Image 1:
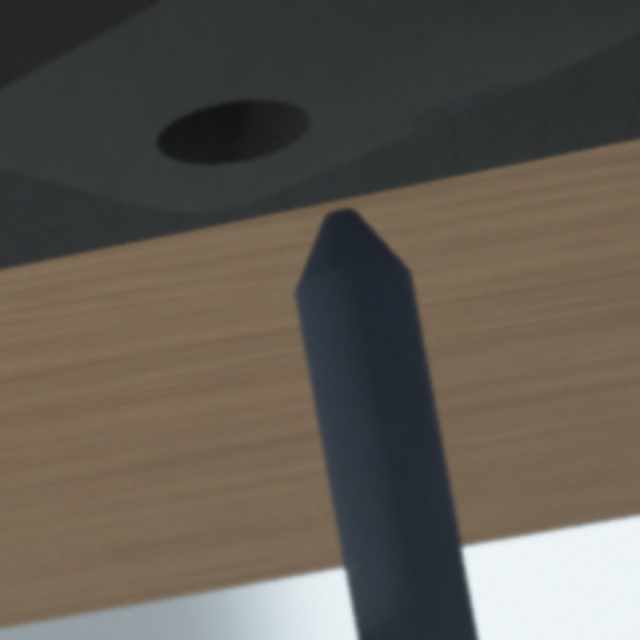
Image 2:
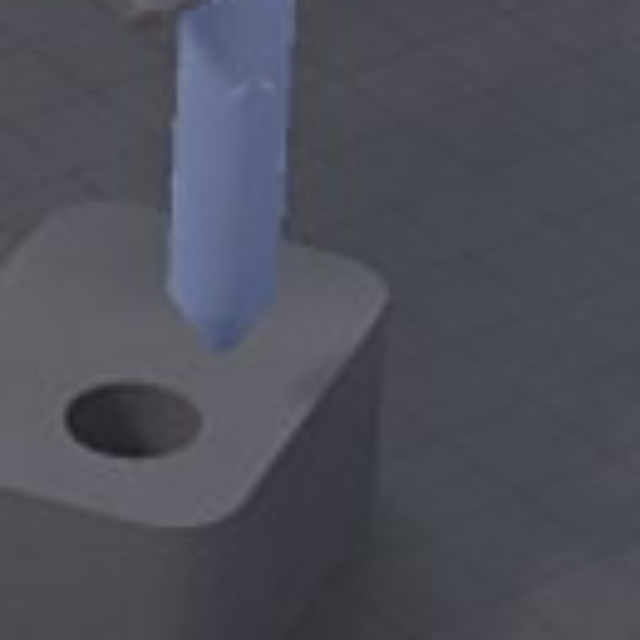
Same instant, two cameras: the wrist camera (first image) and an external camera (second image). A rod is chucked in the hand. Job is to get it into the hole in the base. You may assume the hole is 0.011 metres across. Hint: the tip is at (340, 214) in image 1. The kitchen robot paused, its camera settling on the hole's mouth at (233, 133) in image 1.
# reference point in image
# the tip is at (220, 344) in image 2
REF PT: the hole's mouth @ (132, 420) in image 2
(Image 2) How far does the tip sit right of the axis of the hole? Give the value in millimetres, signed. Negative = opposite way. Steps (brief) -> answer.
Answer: Tip at (220, 344), hole at (132, 420)
Gap along the axis ≈ 6.3 mm
Pushed straight in, it lands at (216, 411)
Its miss has a component of 83.1 px right
Scale that way ≈ 12.63 px/mm
Offset = 83.1 / 12.63 = 6.6 mm
=> 6.6
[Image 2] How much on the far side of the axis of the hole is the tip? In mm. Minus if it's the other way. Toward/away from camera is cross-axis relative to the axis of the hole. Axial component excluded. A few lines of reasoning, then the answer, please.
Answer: Image 2: tip at (220, 344), hole at (132, 420)
Image 1: tip at (340, 214), hole at (233, 133)
Let g be the gap along the axis, d the offset away from image 2's camera, and s the offset to the right in image 2
s ≈ 6.6 mm
In image 2 it looks 6.3 mm out along the axis: 0.83 g + 0.55 d = 6.3
In image 1 it looks 6.6 mm out along the axis: 0.93 g - 0.31 d + 0.2 s = 6.6
Solving: g = 6.3 mm, d = 1.9 mm
=> 1.9
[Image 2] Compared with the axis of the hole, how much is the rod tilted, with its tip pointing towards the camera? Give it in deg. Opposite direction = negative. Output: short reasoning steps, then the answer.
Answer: If it were straight, the rod would be seen about 57° from end-on
It's seen about 57° from end-on
Its back end leans 57 - 57 = 0°
=> 0
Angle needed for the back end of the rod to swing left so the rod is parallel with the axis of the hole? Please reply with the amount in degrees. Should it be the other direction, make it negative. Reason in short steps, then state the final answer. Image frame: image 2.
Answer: Tip at (220, 344)
20 mm back along its center line: (231, 125)
If it were straight, that would be at (231, 125)
The difference has a component of 0.0 px right
At about 12.93 px/mm, that's 0.0 / 12.93 = 0.0 mm
Its back end leans asin(0.0 / 20) = 0° that way
=> 0
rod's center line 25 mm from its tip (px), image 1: (402, 554)
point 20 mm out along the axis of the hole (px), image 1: (283, 410)
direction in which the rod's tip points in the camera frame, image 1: [-0.18, -0.98, 0.04]
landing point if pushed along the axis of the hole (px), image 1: (324, 129)
